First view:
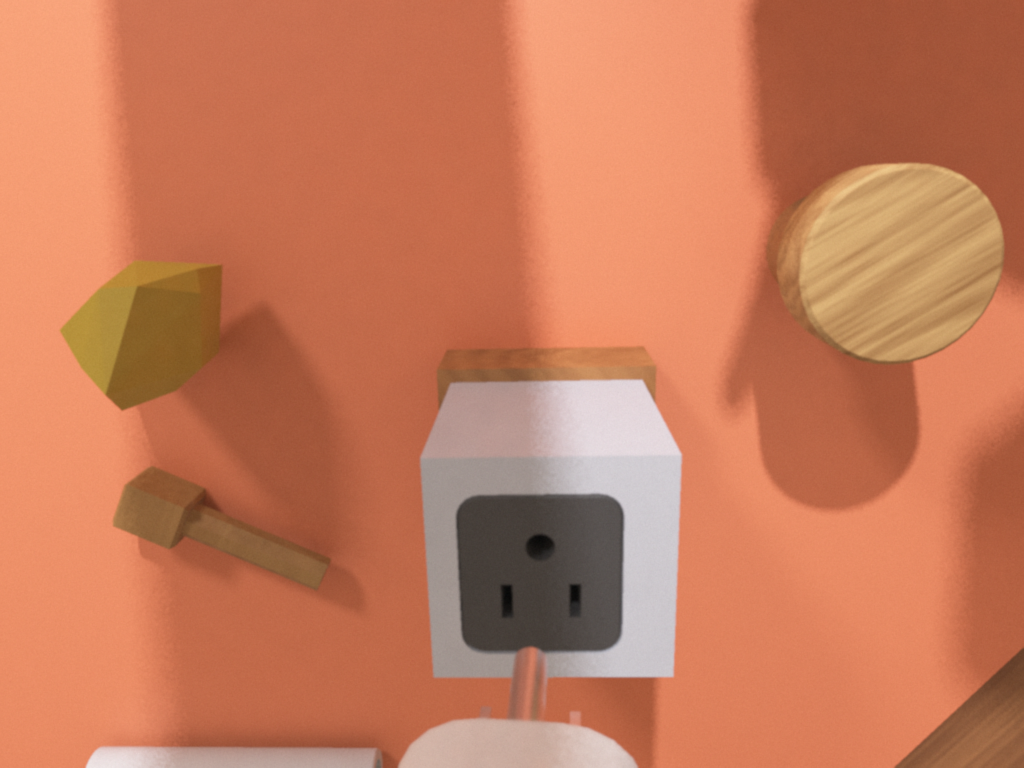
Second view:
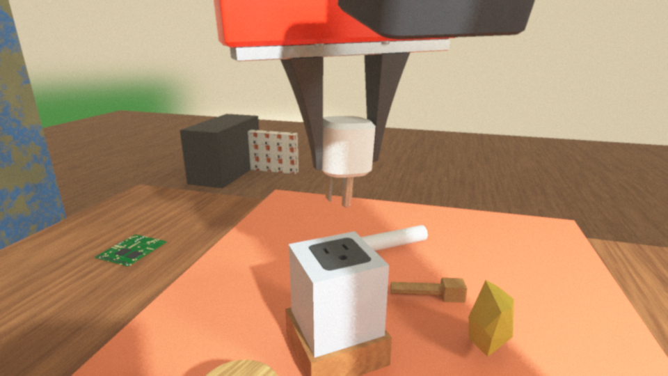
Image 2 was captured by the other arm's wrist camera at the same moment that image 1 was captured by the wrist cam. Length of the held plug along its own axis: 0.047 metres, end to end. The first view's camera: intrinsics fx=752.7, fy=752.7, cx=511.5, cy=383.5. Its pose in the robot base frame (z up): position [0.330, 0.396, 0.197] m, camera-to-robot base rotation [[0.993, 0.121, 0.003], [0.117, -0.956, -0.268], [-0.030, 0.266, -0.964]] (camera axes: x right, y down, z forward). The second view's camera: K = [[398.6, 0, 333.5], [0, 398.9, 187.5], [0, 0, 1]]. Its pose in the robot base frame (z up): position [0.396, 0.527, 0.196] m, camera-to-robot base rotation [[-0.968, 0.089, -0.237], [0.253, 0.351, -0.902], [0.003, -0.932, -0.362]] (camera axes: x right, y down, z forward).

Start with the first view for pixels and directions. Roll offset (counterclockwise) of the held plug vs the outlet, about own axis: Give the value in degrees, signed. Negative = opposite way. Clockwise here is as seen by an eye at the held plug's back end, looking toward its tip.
-1

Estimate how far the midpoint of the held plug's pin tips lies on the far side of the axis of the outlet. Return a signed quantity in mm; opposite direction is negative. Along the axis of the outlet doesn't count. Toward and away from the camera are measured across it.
0

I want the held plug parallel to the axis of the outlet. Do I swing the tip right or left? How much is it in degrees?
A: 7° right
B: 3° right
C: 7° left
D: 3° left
D

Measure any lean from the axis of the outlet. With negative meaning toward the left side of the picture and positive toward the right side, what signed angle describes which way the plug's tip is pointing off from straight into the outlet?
+3°

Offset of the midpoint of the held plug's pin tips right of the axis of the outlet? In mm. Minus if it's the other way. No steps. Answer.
-2

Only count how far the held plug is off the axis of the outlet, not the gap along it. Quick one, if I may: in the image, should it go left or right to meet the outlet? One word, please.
right
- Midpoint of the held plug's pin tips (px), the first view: (530, 695)
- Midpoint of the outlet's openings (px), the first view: (540, 576)
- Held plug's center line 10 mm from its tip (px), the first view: (526, 747)
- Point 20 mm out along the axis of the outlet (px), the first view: (541, 641)
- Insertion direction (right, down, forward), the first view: [0.03, -0.27, 0.96]
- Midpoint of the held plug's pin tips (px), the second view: (341, 202)
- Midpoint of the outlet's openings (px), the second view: (338, 252)
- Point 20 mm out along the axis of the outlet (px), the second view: (339, 222)
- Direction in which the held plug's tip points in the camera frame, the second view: [-0.05, 0.94, 0.34]
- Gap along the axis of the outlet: 33 mm
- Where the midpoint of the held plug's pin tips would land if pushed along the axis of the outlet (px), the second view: (341, 252)
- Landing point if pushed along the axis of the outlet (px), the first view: (531, 576)
